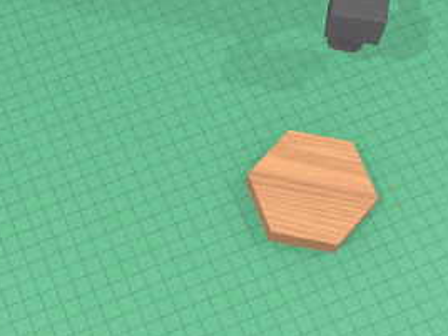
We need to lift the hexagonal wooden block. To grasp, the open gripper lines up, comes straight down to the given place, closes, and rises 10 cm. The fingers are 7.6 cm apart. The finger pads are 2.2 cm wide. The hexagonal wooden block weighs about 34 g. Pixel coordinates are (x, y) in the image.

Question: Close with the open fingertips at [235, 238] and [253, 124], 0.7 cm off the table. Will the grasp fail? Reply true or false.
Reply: true
